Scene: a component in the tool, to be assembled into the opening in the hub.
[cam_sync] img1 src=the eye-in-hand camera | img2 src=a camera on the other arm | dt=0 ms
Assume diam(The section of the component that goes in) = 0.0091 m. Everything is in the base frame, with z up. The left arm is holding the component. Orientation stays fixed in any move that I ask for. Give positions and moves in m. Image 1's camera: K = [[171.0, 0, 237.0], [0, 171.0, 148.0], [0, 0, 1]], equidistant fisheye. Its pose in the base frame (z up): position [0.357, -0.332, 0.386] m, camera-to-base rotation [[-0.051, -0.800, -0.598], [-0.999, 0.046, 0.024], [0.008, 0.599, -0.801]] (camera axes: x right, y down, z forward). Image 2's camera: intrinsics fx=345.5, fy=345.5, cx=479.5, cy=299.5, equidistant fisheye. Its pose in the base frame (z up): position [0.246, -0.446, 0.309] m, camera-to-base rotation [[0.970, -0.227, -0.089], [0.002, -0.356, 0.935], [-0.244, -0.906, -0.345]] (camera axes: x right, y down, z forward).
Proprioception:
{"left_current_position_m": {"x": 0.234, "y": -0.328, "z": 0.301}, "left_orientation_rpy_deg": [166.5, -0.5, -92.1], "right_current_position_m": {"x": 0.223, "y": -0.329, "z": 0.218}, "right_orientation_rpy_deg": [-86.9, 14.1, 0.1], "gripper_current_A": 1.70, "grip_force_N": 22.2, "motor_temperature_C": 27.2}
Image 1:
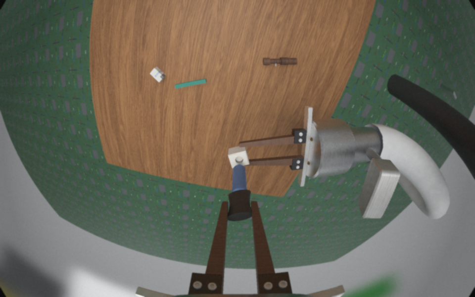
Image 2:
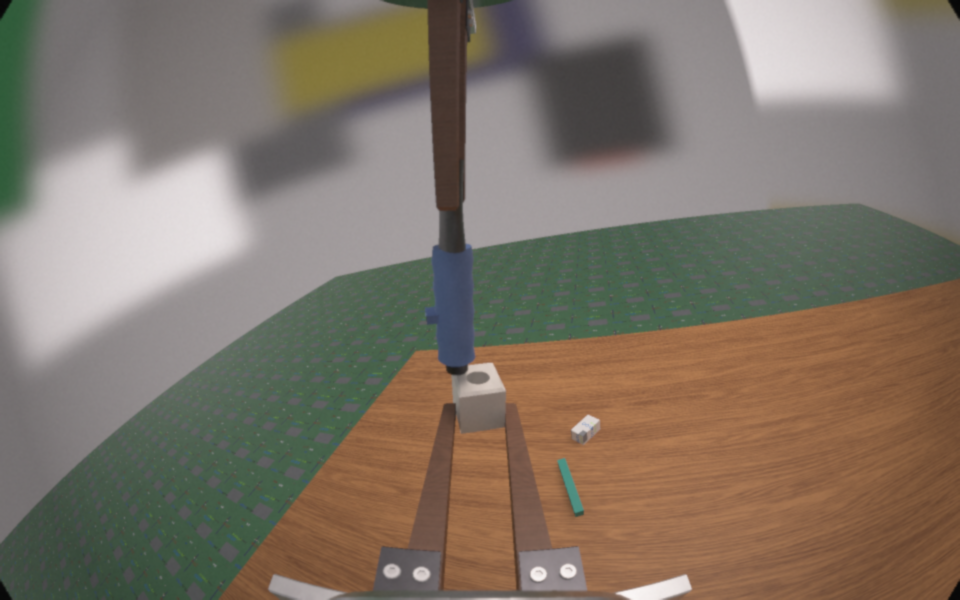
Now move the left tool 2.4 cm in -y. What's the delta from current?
{"x": 0.000, "y": -0.024, "z": 0.000}
